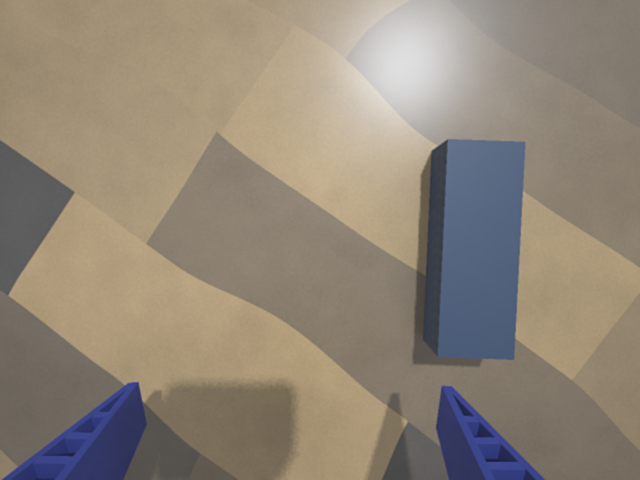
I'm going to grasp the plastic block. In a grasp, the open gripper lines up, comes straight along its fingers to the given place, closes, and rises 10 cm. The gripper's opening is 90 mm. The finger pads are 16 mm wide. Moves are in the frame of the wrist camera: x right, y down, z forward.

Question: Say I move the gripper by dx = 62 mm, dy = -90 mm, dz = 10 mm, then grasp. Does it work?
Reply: No.

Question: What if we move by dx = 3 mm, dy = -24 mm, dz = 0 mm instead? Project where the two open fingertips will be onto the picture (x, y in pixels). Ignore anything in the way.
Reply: (153, 326) and (449, 329)

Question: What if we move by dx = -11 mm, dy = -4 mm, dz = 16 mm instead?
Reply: (130, 373) and (392, 376)

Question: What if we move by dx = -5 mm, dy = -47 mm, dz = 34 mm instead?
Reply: (168, 247) and (400, 249)

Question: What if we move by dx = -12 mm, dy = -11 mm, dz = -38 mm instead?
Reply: (13, 420) and (433, 426)
